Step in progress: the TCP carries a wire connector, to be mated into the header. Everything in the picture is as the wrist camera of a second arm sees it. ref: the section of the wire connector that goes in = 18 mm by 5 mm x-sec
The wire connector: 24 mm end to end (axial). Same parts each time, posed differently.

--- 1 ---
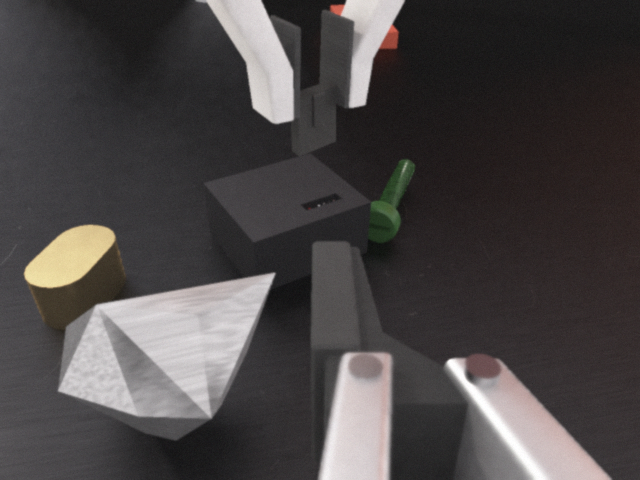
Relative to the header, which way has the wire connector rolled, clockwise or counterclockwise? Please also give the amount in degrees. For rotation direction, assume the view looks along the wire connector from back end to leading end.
7 degrees counterclockwise

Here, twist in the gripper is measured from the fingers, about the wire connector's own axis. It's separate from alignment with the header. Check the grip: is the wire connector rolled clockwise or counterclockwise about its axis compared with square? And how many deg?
7 degrees counterclockwise

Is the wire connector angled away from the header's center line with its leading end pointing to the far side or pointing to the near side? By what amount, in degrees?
3 degrees to the far side
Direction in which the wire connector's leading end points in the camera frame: [0.01, 0.76, 0.65]

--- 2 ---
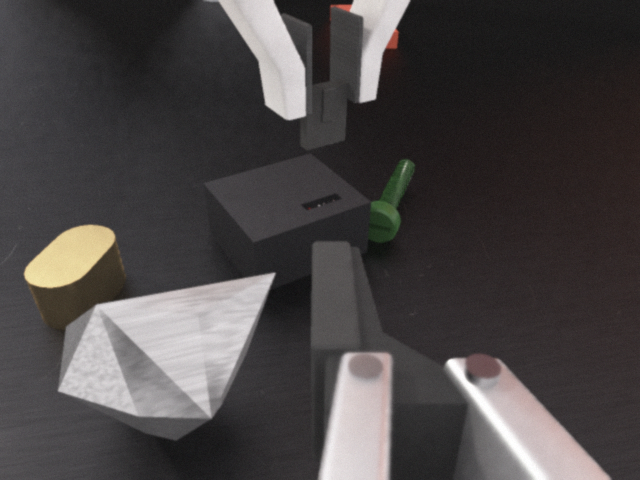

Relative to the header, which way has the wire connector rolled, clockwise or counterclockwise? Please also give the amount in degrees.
0 degrees

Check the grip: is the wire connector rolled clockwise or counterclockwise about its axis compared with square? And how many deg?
0 degrees

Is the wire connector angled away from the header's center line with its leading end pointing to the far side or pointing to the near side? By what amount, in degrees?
0 degrees
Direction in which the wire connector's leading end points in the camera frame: [-0.01, 0.79, 0.61]

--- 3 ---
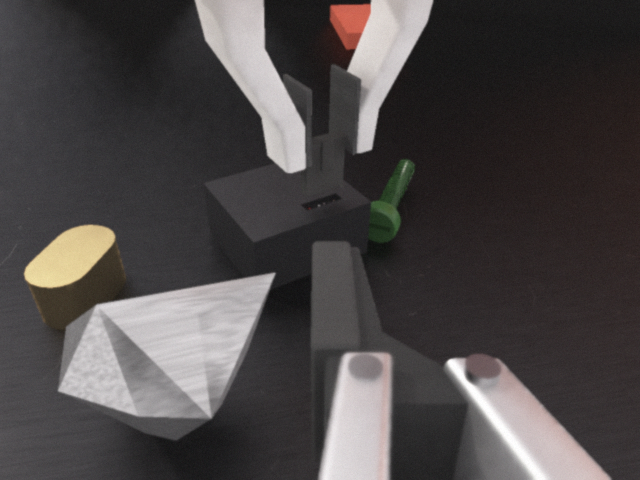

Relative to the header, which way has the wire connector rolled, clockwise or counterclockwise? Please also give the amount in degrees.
0 degrees

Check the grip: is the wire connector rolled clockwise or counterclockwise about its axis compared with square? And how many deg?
0 degrees

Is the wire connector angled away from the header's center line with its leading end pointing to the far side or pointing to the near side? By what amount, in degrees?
0 degrees
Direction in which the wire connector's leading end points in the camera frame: [-0.01, 0.79, 0.61]

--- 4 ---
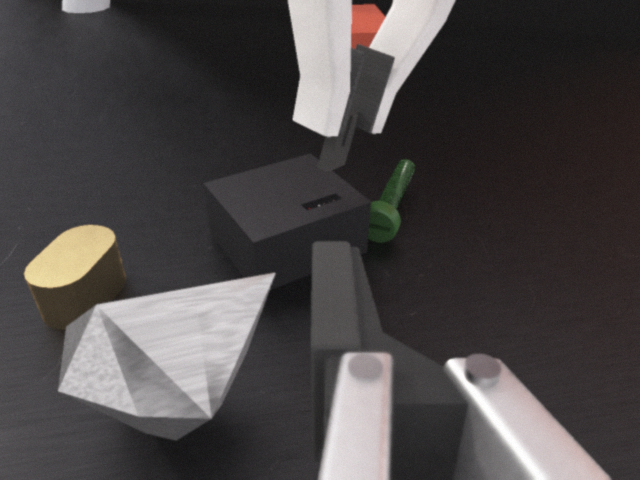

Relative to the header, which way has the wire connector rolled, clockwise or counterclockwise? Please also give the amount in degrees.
31 degrees counterclockwise

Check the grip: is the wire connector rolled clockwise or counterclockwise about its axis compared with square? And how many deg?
15 degrees counterclockwise

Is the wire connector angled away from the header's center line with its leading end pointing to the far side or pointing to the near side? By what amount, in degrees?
11 degrees to the near side
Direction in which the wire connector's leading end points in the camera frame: [-0.26, 0.87, 0.43]

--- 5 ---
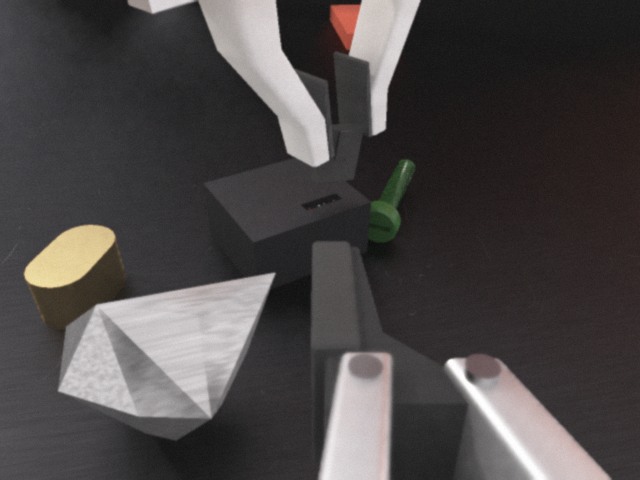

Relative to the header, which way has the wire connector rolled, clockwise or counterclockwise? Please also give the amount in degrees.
6 degrees clockwise

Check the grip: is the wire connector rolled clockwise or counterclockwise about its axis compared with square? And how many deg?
15 degrees clockwise

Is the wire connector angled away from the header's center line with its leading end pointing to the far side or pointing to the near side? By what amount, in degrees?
3 degrees to the near side
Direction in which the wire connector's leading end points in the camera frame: [-0.14, 0.81, 0.57]

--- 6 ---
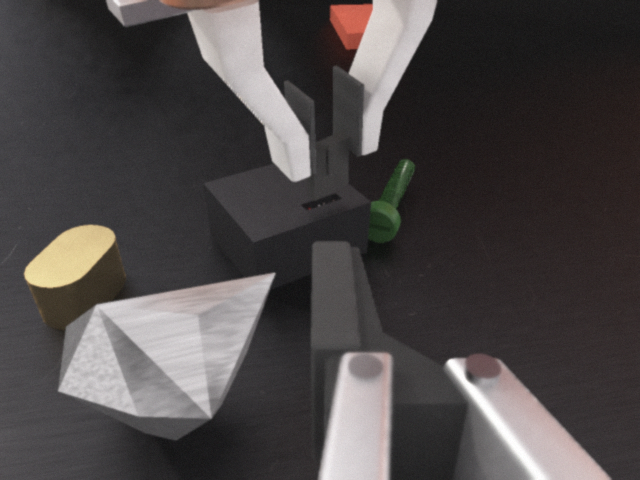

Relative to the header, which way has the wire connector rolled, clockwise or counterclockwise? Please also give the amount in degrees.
6 degrees counterclockwise

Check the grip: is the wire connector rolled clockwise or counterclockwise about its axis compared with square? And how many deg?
6 degrees counterclockwise

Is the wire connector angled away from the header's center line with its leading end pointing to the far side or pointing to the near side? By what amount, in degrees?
6 degrees to the far side
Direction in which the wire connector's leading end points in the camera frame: [0.03, 0.72, 0.69]

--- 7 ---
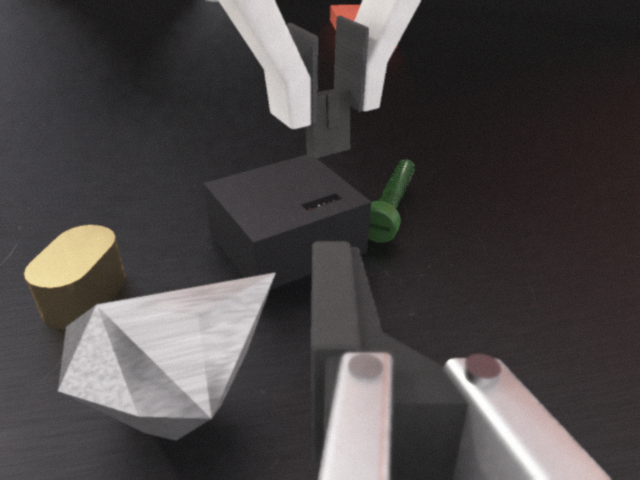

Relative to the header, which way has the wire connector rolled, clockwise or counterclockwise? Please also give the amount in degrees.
6 degrees counterclockwise

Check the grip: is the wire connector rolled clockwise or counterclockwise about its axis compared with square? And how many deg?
6 degrees counterclockwise

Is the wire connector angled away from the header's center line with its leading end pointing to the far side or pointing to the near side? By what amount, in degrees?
10 degrees to the near side
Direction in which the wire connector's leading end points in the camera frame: [0.04, 0.89, 0.45]

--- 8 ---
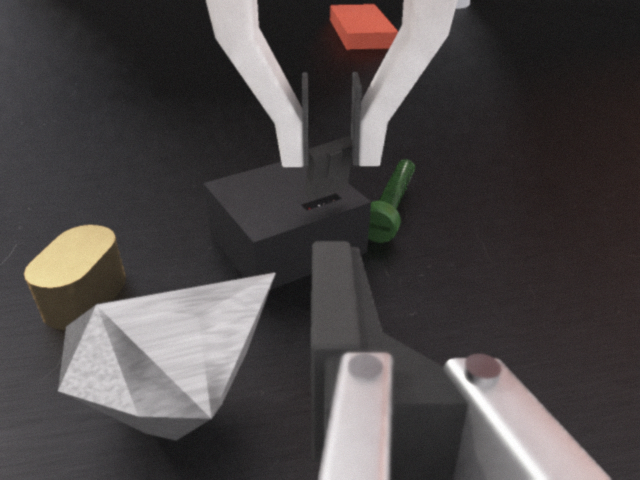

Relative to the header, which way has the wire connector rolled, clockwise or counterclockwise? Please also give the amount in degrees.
0 degrees

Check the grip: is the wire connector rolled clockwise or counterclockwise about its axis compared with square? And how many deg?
30 degrees counterclockwise

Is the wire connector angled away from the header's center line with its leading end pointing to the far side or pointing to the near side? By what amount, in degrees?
12 degrees to the far side
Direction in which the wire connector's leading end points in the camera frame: [-0.08, 0.64, 0.76]
